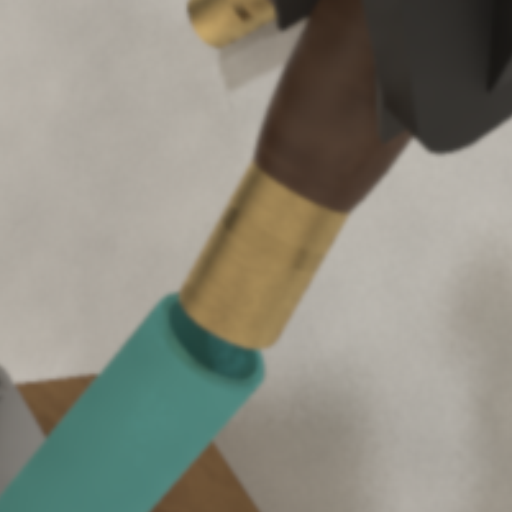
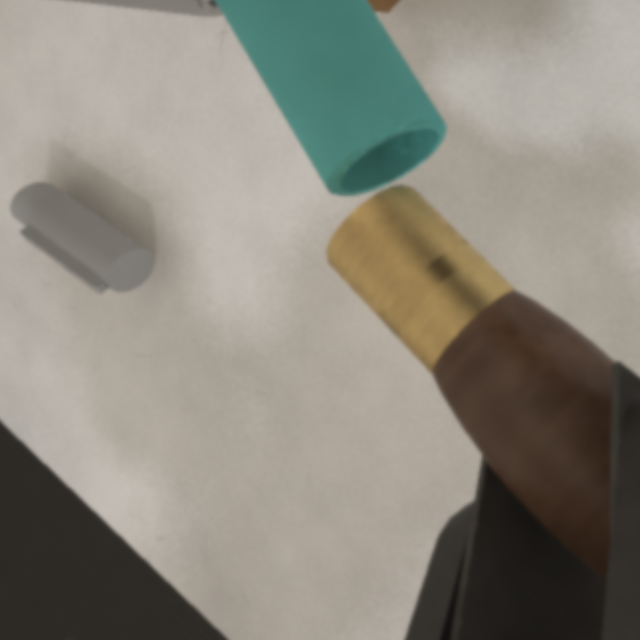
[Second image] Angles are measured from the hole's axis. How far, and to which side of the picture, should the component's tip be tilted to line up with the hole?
12° to the right
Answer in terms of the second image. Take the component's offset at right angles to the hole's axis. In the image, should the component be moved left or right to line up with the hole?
Right
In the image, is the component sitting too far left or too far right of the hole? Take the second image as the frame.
Left
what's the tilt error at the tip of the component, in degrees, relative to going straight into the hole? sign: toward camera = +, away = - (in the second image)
-6°
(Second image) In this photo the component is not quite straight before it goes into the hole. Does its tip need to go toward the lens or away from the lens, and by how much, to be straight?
Toward the lens, 6°
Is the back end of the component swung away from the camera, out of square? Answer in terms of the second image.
No
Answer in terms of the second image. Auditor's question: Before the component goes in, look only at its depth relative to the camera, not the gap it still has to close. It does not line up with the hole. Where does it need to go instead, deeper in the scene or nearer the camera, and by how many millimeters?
Deeper in the scene, 2.7 mm
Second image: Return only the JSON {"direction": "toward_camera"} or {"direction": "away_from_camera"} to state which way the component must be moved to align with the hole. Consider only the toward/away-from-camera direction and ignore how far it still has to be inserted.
{"direction": "away_from_camera"}
